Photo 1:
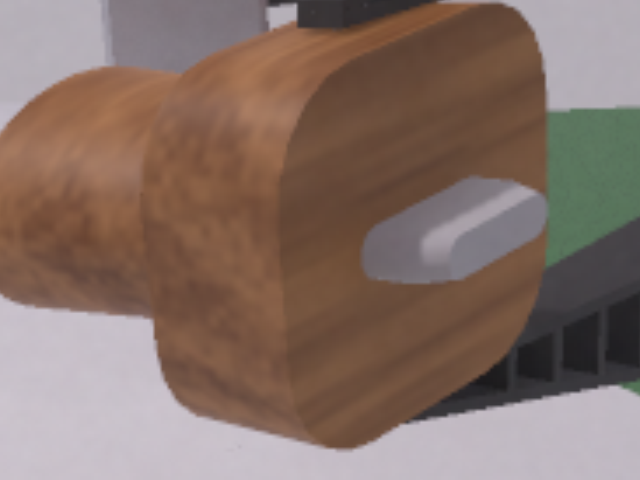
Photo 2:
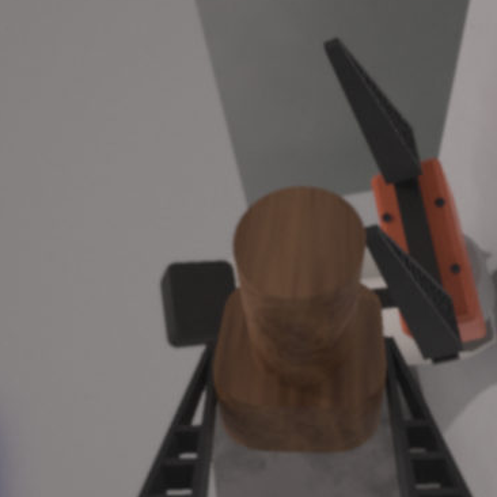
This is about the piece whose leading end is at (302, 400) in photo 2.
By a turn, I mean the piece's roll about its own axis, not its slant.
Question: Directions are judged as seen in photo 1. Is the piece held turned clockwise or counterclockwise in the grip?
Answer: Counterclockwise
